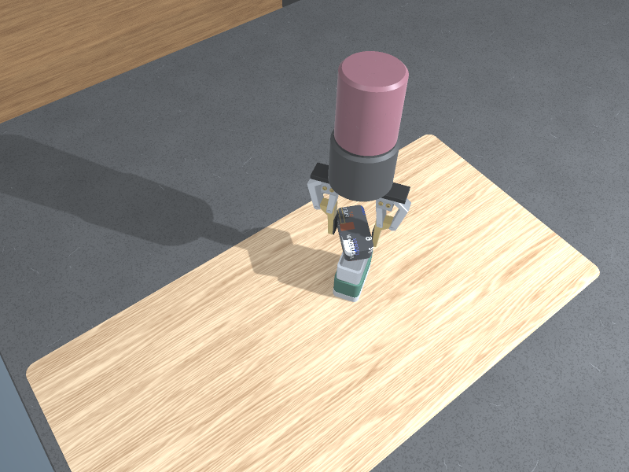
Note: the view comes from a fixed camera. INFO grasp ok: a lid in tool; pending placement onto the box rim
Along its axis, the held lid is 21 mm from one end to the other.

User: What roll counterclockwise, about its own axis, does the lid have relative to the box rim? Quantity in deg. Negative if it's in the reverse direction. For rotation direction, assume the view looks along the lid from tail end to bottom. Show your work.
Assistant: Across its bottom, its midline runs from (340, 239) to (366, 235)
Matched to the box rim, that would run from (340, 233) to (366, 241)
So it's rolled about 30° counterclockwise
Answer: +30
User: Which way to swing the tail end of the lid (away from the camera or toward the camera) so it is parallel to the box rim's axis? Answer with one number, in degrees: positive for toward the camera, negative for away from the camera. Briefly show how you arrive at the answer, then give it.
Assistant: Bottom at (353, 237)
20 mm back along its center line: (354, 228)
If it were straight, that would be at (354, 227)
The difference has a component of 1.5 px toward the camera
At about 0.7 px/mm, that's 1.5 / 0.7 = 2.1 mm
Its tail end leans asin(2.1 / 20) = 6° that way, so its bottom points away from the camera
Answer: -6
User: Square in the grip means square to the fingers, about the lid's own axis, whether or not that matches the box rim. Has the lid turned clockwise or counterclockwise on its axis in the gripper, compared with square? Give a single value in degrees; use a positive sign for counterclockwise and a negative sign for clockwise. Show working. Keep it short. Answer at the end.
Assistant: Across its bottom, its midline runs from (340, 239) to (366, 235)
Square in the fingers, that would run from (340, 233) to (366, 241)
So it's rolled about 30° counterclockwise
Answer: +30
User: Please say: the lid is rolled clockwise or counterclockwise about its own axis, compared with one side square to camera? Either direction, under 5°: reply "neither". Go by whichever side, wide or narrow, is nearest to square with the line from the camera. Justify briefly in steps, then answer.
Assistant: Across its bottom, its midline runs from (340, 239) to (366, 235)
Square to the camera, that would run from (339, 235) to (367, 239)
So it's rolled about 19° counterclockwise
Answer: Counterclockwise
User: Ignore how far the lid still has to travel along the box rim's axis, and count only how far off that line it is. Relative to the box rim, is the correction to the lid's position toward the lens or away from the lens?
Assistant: Toward the lens
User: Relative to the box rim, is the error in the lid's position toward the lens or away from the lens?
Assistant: Away from the lens
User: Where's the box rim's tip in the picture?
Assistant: (355, 251)
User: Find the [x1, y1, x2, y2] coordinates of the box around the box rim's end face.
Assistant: [336, 230, 374, 274]
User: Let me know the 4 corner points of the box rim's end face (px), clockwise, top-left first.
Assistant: (351, 230), (374, 236), (360, 274), (336, 267)
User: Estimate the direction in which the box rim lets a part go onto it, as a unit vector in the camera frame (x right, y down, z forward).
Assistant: [-0.02, 0.58, 0.81]
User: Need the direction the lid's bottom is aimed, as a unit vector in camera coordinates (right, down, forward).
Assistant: [-0.01, 0.49, 0.87]
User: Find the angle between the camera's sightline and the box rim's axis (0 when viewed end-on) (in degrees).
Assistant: 34
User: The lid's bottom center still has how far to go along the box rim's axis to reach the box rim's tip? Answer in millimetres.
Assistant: 12.4 mm
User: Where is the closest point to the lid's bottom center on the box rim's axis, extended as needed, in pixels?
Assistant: (356, 245)
